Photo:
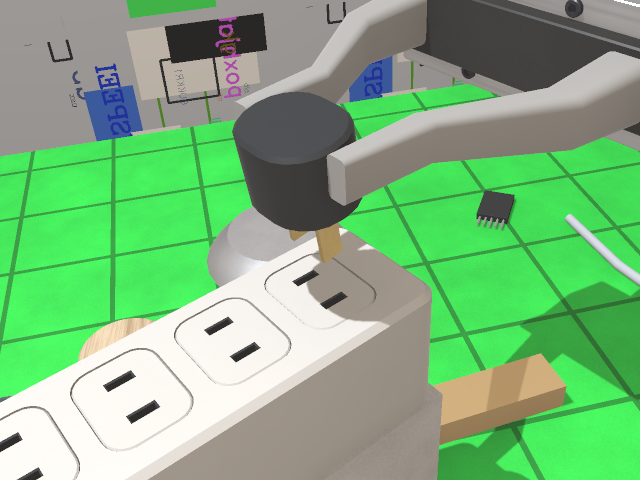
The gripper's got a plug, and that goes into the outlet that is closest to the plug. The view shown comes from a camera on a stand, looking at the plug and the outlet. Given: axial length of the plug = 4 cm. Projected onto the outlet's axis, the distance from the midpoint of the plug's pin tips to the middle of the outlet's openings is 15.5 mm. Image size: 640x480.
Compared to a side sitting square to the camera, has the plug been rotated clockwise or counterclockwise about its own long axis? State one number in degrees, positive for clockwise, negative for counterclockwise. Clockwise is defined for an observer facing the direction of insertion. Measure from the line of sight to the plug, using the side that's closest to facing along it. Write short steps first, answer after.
Across its tip, its midline runs from [307, 251] to [325, 239]
Square to the camera, that would run from [305, 247] to [328, 243]
So it's rolled about 33° counterclockwise
=> -33

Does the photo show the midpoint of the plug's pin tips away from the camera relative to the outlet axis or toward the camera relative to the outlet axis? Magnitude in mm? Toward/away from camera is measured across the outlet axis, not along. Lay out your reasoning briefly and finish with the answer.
Tip at [316, 245], outlet at [319, 288]
Gap along the axis ≈ 15.5 mm
Pushed straight in, it lands at [319, 288]
Its miss has a component of 0.0 px away from the camera
Scale that way ≈ 2.36 px/mm
Offset = 0.0 / 2.36 = 0.0 mm
=> 0.0 mm

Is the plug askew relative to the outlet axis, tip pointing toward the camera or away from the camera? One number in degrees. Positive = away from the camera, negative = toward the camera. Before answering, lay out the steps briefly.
If it were straight, the plug would be seen about 52° from end-on
It's seen about 47° from end-on
Its rear end leans 52 - 47 = 5° toward the camera, so its tip points away from the camera
=> 5

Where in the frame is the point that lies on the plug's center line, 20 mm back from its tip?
[304, 187]

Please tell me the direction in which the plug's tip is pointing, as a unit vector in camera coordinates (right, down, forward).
[0.14, 0.72, 0.67]

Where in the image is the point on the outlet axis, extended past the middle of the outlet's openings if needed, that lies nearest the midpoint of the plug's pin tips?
[316, 245]
